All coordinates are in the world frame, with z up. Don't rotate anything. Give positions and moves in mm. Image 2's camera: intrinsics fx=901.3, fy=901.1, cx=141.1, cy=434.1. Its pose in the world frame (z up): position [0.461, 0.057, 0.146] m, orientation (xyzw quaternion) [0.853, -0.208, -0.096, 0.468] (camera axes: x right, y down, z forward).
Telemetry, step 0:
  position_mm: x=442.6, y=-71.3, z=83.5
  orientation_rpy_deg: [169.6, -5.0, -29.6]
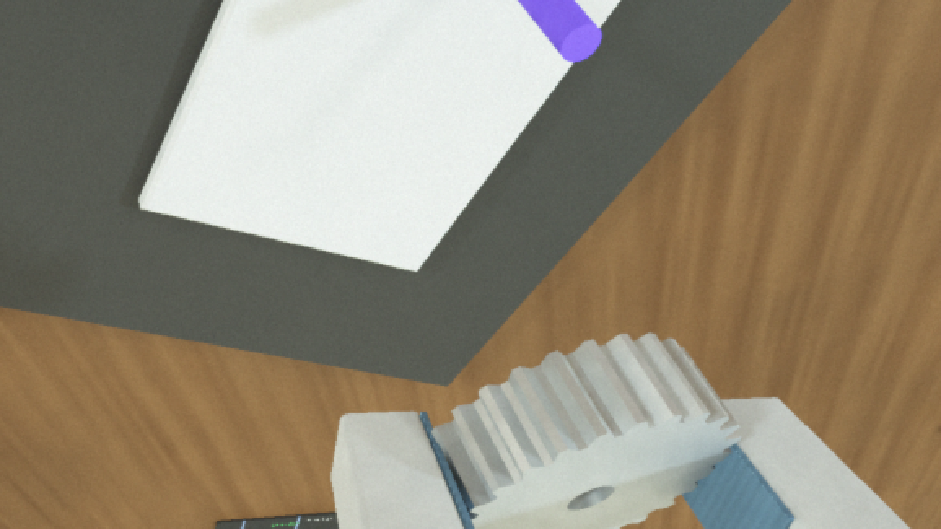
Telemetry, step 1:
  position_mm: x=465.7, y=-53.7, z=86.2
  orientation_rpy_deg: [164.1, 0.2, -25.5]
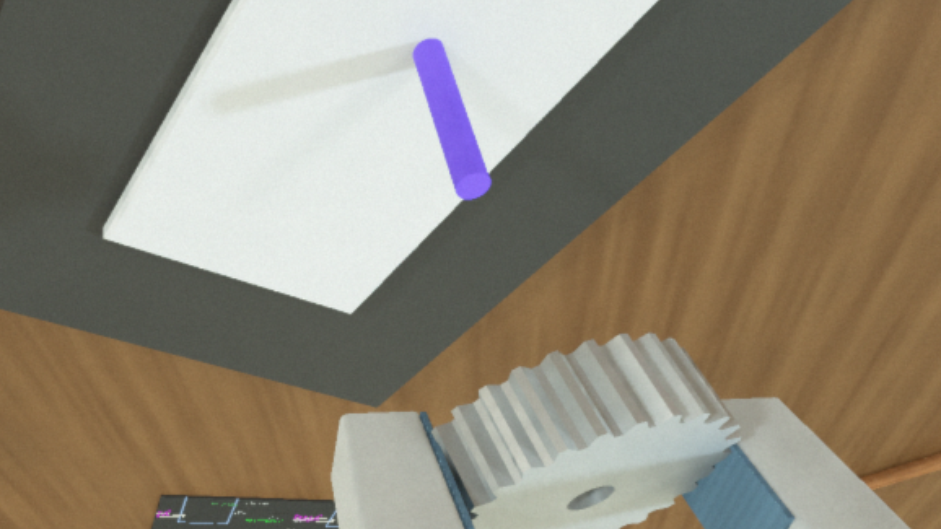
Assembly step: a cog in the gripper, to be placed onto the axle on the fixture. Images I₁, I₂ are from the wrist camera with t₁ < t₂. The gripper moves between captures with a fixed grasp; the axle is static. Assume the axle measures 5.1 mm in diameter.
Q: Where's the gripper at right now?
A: x=465.7, y=-53.7, z=86.2
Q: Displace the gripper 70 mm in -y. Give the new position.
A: x=465.7, y=-123.7, z=86.2
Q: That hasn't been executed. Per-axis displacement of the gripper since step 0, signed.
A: x=23.1, y=17.6, z=2.7
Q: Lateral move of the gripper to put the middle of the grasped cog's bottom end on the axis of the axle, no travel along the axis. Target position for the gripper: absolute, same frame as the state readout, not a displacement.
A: x=466.2, y=-52.7, z=86.2
